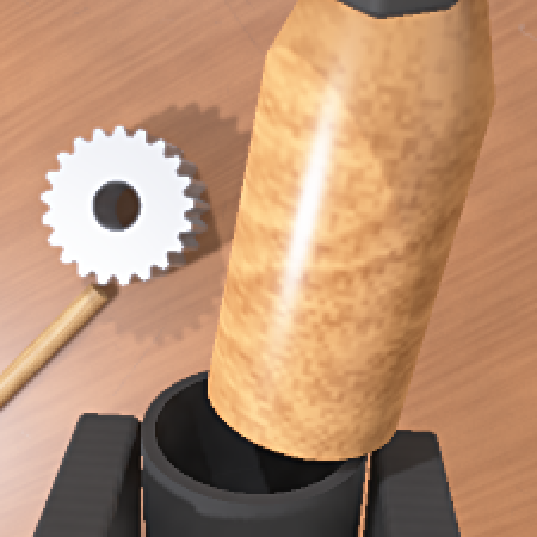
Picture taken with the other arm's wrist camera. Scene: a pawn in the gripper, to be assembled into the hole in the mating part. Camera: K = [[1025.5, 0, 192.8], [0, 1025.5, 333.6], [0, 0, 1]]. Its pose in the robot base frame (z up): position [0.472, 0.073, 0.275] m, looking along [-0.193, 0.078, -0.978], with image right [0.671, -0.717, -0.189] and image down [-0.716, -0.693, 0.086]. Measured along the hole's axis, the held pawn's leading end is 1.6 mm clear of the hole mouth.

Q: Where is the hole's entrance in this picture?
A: (254, 428)
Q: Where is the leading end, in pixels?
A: (301, 403)
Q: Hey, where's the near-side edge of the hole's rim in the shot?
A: (248, 493)
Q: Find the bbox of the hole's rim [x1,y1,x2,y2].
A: [155, 372, 354, 494]
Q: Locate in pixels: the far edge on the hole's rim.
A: (259, 372)
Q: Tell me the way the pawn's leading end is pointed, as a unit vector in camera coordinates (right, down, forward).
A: [-0.14, 0.85, 0.51]
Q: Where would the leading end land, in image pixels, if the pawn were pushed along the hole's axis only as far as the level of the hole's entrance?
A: (300, 416)
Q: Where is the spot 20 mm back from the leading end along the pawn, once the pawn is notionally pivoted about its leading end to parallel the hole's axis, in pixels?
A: (314, 208)
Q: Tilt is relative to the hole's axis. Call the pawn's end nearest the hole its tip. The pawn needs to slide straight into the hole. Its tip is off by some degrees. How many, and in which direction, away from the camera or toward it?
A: 2 degrees, toward the camera.
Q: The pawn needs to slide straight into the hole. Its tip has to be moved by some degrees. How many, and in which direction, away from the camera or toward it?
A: 2 degrees, away from the camera.
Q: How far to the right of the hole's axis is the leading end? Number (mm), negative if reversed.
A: 4
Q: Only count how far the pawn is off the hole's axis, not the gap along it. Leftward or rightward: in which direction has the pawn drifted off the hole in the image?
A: Rightward
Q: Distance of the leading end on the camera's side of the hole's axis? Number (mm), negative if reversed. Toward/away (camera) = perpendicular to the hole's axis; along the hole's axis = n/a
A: -2
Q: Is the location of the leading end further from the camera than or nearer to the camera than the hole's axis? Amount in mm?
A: 2 mm further
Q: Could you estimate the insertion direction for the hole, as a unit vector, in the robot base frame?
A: [-0.71, -0.55, -0.45]
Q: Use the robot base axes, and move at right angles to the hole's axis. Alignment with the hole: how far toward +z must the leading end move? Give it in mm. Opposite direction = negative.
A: 2
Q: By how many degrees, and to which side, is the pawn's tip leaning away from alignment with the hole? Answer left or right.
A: 8 degrees, left
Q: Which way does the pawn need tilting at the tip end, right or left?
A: Right
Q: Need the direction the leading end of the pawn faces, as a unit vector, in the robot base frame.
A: [-0.80, -0.45, -0.40]
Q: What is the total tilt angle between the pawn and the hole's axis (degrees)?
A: 8
